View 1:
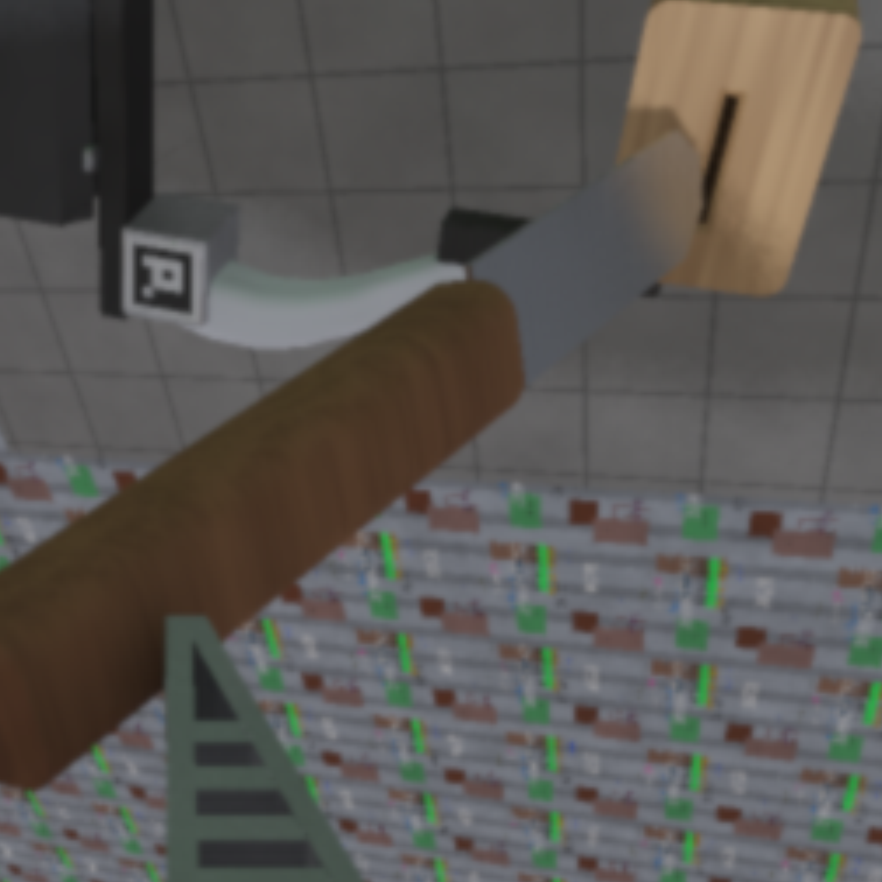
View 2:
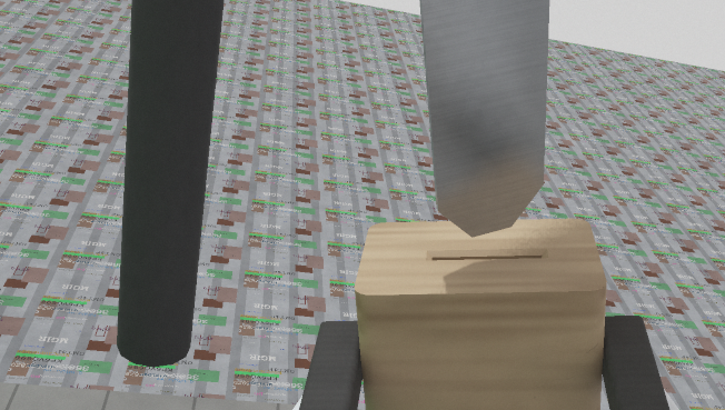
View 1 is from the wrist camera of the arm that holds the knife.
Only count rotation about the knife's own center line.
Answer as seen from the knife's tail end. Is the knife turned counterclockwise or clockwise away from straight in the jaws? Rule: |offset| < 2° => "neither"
Counterclockwise
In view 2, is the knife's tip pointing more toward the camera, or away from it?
Away
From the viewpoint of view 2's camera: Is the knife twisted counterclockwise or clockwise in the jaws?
Counterclockwise
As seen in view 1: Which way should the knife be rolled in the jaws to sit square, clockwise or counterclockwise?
Clockwise
